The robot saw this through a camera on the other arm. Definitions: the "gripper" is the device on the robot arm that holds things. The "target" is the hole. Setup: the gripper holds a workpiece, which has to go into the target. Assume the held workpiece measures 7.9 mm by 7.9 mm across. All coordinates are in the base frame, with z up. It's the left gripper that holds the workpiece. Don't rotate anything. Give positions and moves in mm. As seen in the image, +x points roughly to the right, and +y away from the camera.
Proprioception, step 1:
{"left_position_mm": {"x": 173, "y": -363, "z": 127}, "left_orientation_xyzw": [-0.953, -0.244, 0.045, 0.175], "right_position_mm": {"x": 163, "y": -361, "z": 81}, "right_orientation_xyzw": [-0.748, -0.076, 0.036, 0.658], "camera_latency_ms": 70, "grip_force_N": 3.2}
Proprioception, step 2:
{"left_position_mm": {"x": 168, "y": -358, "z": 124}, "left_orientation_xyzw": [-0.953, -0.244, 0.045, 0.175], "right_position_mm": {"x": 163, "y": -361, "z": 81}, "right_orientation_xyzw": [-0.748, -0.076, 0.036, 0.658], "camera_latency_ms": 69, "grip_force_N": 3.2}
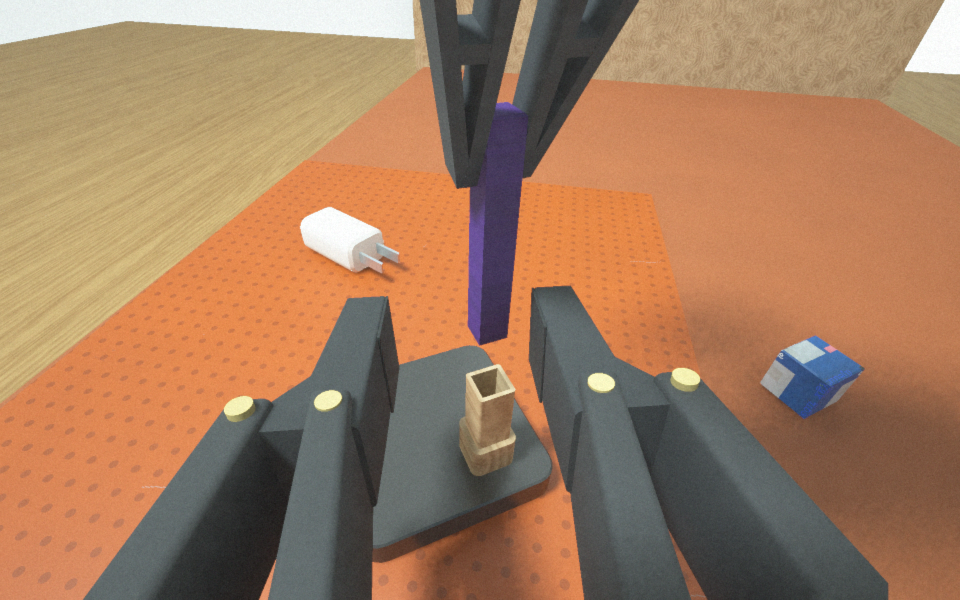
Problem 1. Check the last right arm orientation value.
[-0.748, -0.076, 0.036, 0.658]
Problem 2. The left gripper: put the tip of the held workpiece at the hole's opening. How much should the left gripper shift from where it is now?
{"x": 2, "y": 2, "z": -22}
